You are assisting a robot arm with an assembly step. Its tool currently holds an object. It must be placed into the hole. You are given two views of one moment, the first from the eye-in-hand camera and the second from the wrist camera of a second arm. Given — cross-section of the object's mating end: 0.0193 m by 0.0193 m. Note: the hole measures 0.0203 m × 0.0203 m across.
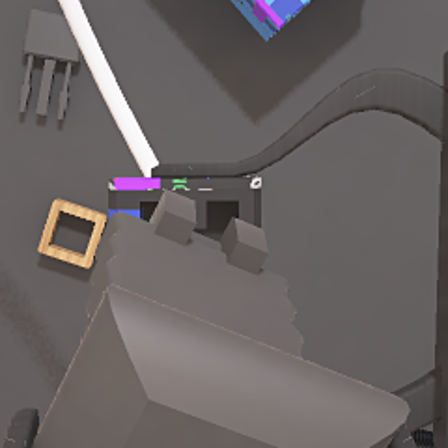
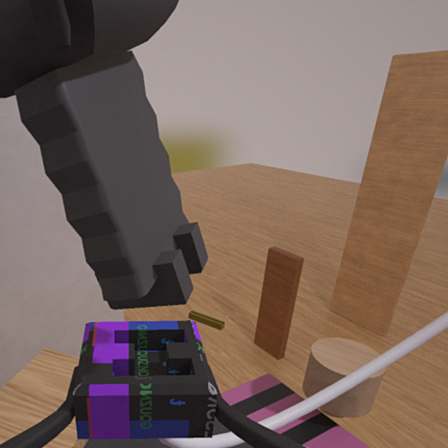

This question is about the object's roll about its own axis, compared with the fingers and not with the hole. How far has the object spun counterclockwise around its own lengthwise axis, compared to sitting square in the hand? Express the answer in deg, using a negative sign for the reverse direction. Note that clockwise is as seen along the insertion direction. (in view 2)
-25

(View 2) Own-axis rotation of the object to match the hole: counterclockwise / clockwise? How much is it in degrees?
25° counterclockwise

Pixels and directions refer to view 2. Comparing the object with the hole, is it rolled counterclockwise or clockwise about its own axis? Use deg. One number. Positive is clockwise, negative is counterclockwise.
25

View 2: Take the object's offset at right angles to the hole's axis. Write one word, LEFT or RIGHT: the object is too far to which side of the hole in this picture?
RIGHT

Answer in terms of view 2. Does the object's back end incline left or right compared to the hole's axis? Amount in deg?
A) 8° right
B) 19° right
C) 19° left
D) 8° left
C

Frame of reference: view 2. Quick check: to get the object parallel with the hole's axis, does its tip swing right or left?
left

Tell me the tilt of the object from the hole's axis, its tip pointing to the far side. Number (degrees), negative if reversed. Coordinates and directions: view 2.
2

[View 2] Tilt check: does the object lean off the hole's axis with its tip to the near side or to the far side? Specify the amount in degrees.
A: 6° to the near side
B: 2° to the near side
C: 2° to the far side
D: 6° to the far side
C
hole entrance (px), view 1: x=189, y=250
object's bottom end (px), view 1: x=191, y=251
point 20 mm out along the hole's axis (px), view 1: x=191, y=263
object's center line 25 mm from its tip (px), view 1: x=195, y=322
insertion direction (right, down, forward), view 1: [0.02, -0.12, 0.99]
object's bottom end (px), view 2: x=161, y=285
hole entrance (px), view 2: x=151, y=350
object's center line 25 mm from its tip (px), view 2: x=124, y=187
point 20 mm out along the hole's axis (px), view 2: x=152, y=282
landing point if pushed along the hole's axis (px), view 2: x=159, y=350
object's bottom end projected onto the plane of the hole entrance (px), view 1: x=190, y=239

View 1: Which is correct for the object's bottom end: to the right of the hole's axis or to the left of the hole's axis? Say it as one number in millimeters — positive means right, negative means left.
0

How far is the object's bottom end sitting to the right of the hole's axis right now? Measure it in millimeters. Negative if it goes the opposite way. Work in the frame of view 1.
0
